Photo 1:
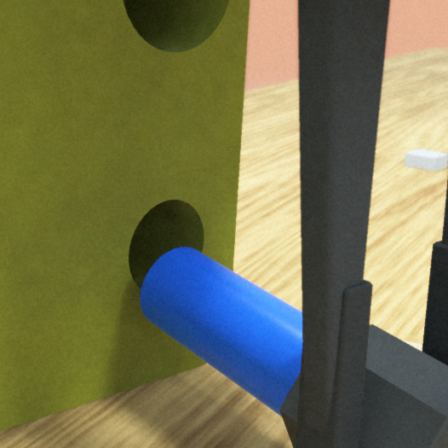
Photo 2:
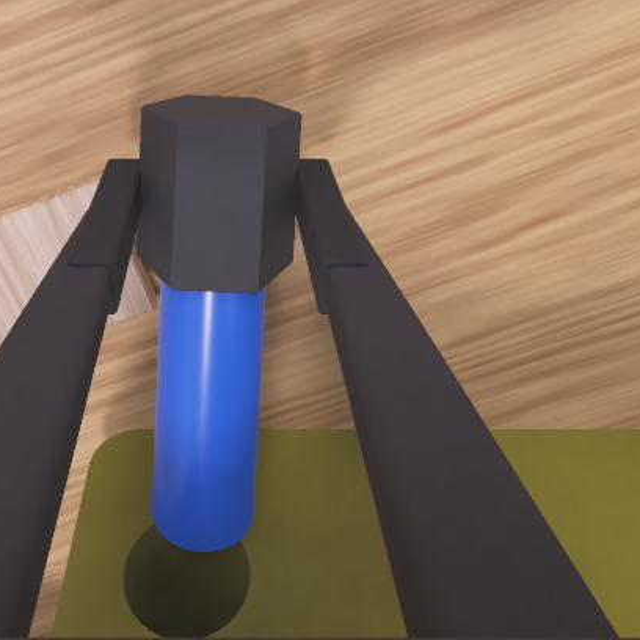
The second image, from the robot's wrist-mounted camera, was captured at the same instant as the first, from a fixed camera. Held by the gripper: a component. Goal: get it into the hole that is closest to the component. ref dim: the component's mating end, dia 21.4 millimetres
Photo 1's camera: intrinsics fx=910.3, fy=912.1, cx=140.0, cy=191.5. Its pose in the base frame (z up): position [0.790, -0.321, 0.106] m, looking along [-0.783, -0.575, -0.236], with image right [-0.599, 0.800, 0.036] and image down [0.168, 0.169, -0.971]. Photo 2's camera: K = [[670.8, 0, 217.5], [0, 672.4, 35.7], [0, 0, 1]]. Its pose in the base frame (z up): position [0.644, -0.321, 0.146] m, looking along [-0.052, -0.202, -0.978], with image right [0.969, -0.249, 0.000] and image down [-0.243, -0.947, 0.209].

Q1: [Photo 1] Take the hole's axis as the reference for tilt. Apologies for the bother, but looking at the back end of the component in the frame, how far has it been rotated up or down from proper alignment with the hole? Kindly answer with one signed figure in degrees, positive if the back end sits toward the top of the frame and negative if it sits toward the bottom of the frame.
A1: -7°

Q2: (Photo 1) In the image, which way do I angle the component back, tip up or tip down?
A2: Tip down
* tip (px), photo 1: (174, 286)
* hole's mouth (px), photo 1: (167, 248)
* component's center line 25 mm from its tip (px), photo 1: (240, 329)
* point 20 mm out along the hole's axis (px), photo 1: (221, 269)
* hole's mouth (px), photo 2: (187, 571)
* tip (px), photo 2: (202, 508)
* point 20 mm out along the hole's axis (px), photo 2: (186, 487)
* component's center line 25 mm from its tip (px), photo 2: (208, 395)
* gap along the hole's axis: 6.8 mm
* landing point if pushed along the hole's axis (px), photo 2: (202, 534)
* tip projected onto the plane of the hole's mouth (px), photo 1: (157, 279)

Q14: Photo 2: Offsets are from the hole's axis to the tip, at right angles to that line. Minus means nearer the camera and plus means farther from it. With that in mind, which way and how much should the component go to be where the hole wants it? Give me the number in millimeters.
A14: -7.7 mm

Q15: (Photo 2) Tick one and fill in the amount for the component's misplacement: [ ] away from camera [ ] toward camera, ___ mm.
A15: Away from camera, 7.7 mm

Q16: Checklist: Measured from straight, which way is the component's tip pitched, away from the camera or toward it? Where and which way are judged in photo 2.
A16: The tip is pitched 6° toward the camera.
